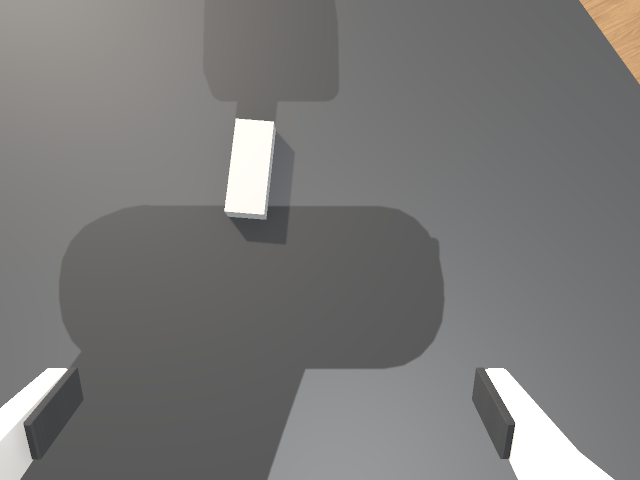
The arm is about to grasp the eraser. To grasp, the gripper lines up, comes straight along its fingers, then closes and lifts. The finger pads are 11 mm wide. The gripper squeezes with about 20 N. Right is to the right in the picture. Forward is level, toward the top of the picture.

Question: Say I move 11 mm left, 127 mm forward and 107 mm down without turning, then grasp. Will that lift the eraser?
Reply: Yes.

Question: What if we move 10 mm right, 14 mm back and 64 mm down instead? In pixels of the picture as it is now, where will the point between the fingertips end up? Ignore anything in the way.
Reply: (313, 403)

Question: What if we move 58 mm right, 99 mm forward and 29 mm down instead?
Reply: (444, 100)
